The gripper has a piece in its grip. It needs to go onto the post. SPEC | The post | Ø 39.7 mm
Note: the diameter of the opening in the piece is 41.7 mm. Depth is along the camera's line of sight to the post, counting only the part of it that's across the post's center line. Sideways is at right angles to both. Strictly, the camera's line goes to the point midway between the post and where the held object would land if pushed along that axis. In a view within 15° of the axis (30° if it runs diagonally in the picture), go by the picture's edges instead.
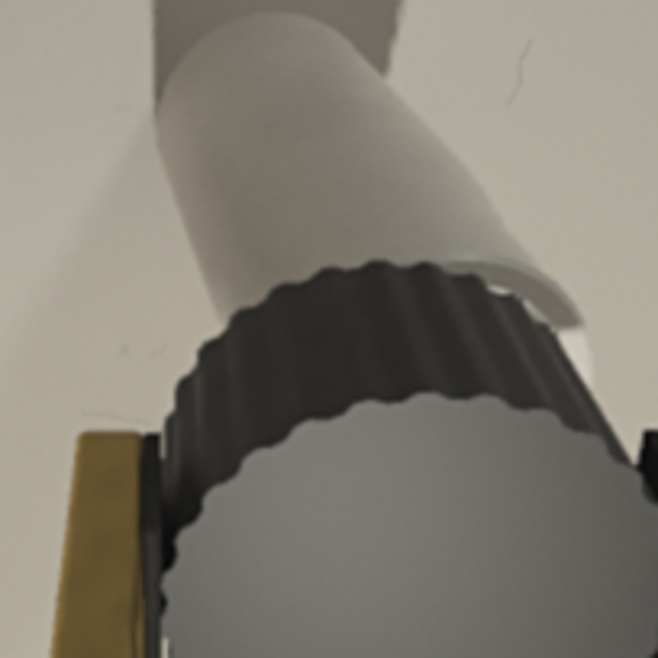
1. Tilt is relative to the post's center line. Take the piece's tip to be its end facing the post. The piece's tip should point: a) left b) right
a

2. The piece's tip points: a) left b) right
b

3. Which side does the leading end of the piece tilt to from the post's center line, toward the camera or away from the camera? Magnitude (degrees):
4.6 degrees away

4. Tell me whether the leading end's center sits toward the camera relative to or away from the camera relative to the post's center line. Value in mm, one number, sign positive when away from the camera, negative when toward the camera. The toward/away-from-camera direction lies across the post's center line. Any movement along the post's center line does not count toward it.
-8.9

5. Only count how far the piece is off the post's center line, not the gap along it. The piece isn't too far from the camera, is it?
No, it isn't.
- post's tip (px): [437, 405]
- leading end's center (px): [371, 454]
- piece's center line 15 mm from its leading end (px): [393, 535]
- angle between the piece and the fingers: 0.0 degrees
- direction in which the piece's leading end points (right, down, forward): [-0.01, -0.50, 0.86]
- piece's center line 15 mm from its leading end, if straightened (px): [412, 537]
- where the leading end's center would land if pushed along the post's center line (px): [339, 389]
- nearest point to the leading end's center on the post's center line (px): [477, 470]
